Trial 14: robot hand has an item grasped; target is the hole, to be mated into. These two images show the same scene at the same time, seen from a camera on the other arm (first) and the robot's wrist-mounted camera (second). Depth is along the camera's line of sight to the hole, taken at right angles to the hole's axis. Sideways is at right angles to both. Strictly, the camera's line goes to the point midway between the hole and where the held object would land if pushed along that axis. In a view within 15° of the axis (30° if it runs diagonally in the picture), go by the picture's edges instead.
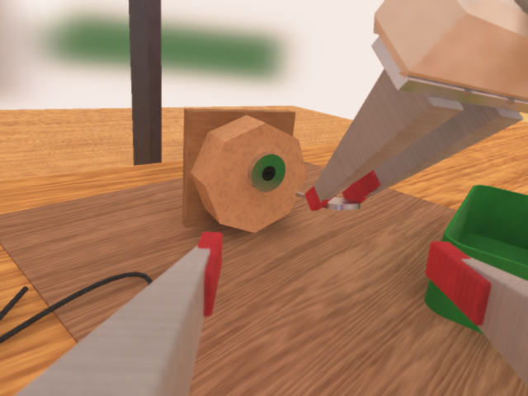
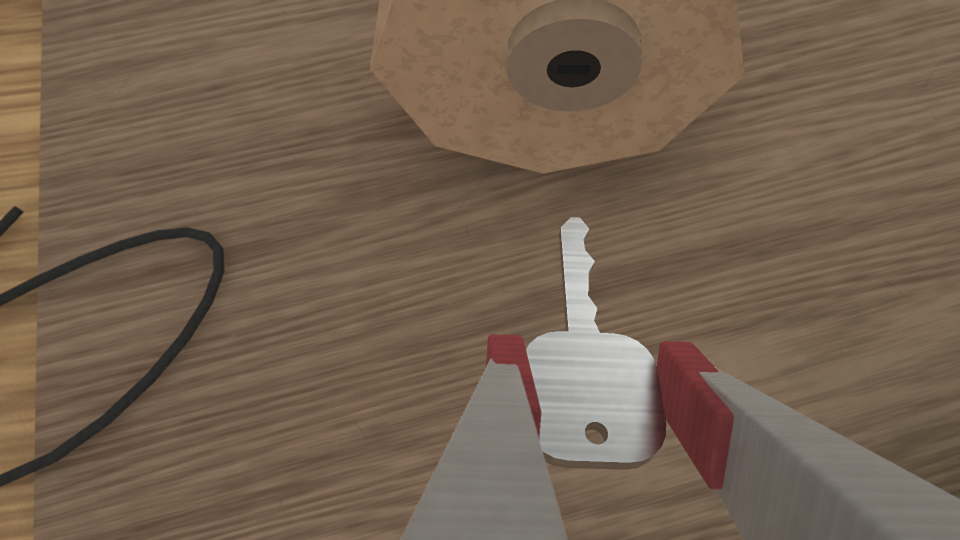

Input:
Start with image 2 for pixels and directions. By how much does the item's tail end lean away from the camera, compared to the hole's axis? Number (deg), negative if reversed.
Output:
-12

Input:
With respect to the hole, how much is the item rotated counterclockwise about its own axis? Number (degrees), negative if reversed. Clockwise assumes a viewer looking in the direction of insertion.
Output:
-4

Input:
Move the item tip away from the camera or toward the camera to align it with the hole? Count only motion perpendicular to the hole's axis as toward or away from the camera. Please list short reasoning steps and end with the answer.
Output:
Image 2: tip at (574, 221), hole at (573, 69)
Image 1: tip at (296, 193), hole at (268, 173)
Let g be the gap along the axis, d the offset away from image 2's camera, and s the offset to the right in image 2
s ≈ -0.4 mm
In image 2 it looks 31.2 mm out along the axis: 0.75 g + 0.66 d = 31.2
In image 1 it looks 1.9 mm across the axis (down is positive): 0.8 d - 0.6 s = 1.9
Solving: g = 39.8 mm, d = 2.1 mm
So: toward

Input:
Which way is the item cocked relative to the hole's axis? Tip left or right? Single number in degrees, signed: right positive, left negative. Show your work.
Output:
Tip at (574, 221)
50 mm back along its center line: (595, 446)
If it were straight, that would be at (578, 461)
The difference has a component of 16.3 px right
At about 5.73 px/mm, that's 16.3 / 5.73 = 2.8 mm
Its tail end leans asin(2.8 / 50) = 3° that way, so its tip points left
So: -3
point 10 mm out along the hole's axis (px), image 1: (275, 177)
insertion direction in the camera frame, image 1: [-0.50, -0.36, 0.79]
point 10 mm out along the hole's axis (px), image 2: (574, 103)
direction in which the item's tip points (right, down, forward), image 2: [0.01, -0.81, 0.59]
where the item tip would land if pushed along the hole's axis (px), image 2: (571, 75)
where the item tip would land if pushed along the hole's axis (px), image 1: (268, 176)
